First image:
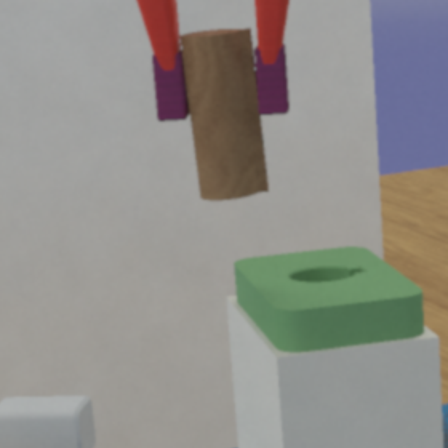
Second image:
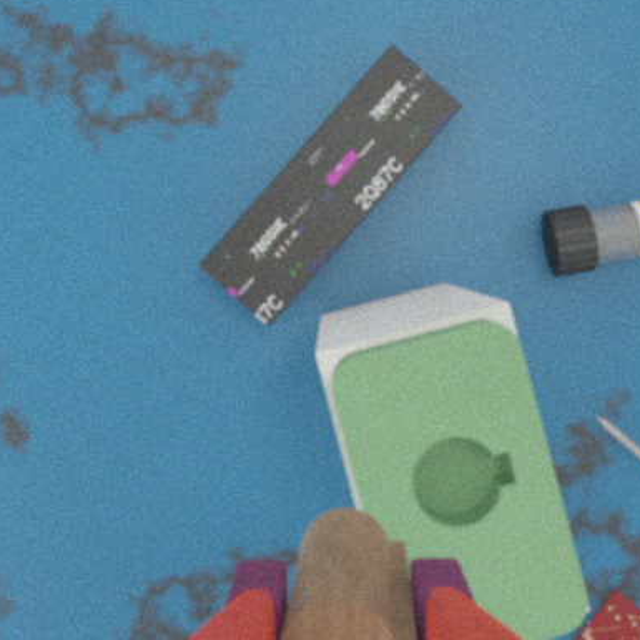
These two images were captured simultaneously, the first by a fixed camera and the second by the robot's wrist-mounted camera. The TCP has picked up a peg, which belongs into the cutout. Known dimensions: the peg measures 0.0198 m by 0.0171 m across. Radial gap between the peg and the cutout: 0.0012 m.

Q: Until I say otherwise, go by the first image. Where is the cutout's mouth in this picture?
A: (322, 273)
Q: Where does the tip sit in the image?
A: (229, 194)
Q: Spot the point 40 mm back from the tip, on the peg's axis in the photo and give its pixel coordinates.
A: (212, 53)
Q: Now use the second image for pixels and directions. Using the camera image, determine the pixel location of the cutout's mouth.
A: (457, 482)
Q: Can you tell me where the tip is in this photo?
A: (345, 552)
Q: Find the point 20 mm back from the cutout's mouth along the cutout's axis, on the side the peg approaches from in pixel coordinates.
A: (471, 507)
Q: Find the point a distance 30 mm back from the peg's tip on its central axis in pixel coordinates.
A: (340, 615)
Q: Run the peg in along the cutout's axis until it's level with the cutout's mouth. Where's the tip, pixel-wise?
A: (343, 513)
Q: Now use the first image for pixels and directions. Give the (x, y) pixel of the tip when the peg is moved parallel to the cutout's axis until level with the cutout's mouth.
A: (236, 283)
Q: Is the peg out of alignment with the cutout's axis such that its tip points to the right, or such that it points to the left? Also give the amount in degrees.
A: right, 2°
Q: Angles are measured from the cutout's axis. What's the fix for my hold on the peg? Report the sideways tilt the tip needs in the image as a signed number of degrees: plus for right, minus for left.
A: -2°
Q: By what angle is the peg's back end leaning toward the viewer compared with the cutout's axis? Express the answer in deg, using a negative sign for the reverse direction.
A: 1
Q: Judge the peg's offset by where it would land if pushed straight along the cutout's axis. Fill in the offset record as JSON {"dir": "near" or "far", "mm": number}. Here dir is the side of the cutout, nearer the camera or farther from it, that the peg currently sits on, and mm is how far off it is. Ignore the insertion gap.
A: {"dir": "near", "mm": 5}
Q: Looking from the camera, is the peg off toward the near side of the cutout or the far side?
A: Near side
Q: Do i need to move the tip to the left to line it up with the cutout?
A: no
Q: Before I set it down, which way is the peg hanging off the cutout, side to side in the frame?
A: Left
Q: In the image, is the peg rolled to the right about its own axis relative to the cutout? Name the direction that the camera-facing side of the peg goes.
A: no
